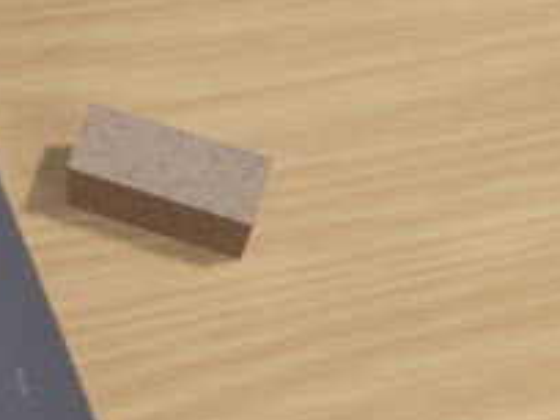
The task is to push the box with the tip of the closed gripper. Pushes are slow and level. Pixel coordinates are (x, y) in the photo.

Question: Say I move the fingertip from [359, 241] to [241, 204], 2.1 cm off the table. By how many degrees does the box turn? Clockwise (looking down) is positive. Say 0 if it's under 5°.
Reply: 0
